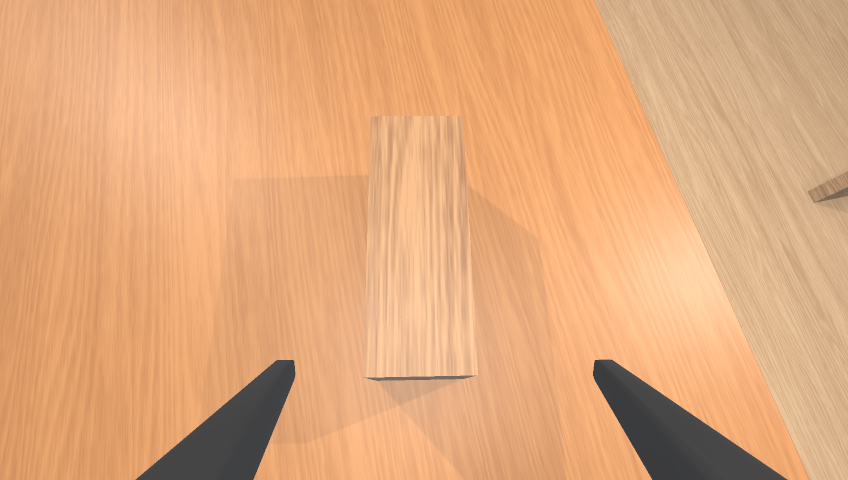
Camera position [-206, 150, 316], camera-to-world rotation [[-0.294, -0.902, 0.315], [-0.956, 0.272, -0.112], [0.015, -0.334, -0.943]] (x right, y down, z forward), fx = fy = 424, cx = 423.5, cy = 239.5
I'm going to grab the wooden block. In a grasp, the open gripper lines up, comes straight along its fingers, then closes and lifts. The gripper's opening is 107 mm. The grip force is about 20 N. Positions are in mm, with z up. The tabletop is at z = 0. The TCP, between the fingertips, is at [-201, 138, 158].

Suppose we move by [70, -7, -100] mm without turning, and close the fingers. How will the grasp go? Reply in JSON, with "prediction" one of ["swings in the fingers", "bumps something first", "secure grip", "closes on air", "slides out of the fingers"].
{"prediction": "secure grip"}

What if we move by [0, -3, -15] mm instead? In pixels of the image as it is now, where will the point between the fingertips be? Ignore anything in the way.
[449, 367]
